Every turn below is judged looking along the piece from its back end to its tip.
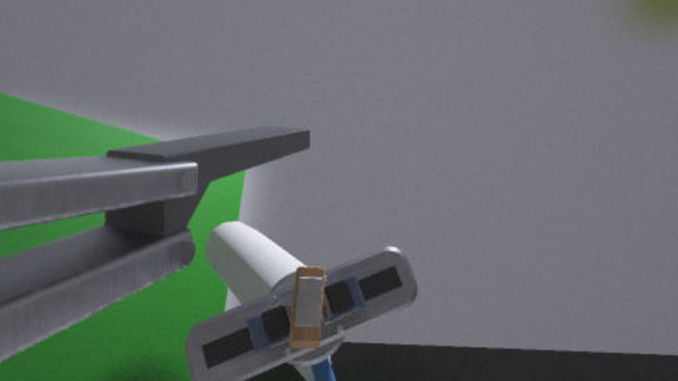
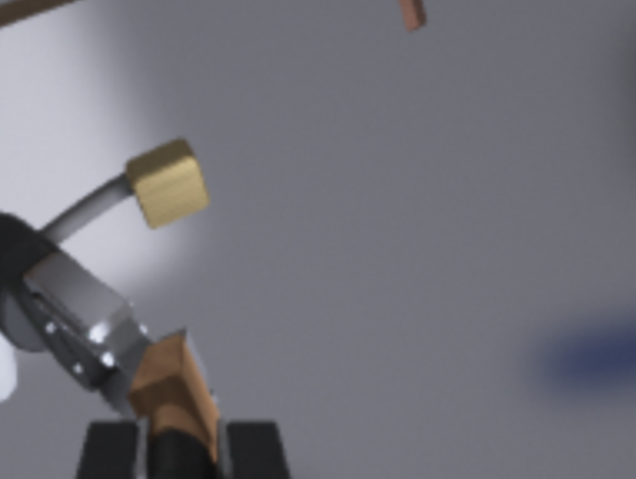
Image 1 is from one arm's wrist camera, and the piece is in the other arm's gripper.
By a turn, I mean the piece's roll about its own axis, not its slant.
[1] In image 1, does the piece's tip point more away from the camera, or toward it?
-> Toward
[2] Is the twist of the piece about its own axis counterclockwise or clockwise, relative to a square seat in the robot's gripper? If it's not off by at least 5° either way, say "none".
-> Counterclockwise
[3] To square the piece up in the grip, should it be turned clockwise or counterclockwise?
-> Clockwise
